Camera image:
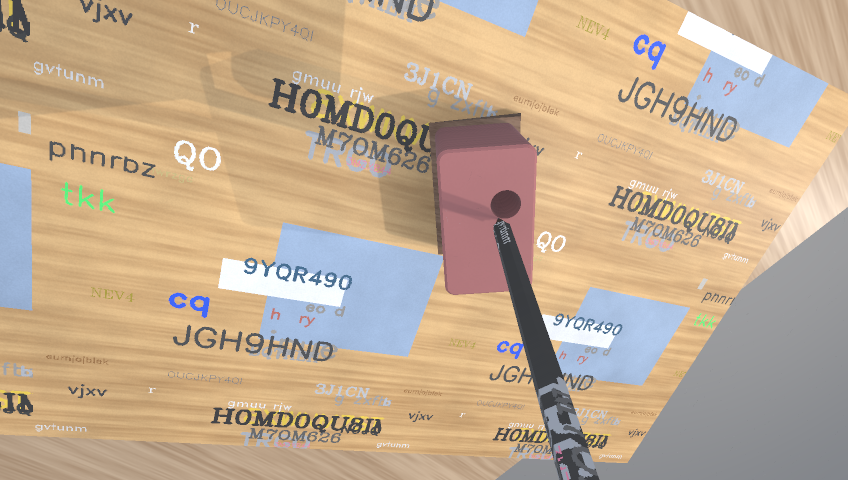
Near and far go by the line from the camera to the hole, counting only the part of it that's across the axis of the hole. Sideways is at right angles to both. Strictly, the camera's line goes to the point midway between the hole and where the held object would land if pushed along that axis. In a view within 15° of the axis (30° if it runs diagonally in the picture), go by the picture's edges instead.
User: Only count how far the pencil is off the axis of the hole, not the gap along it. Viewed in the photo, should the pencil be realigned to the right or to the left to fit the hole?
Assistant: Right
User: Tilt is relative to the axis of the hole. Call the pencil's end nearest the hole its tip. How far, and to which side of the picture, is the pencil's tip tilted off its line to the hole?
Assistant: 2° to the right
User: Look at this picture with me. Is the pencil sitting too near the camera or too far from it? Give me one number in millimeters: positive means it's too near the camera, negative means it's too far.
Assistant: -4.7 mm
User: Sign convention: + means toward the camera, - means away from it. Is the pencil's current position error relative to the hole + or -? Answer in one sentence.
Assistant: The error is -.
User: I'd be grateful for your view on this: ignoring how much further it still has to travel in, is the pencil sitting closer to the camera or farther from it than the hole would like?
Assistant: farther
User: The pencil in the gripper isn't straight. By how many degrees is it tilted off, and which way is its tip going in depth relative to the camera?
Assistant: 3°, tip toward the camera
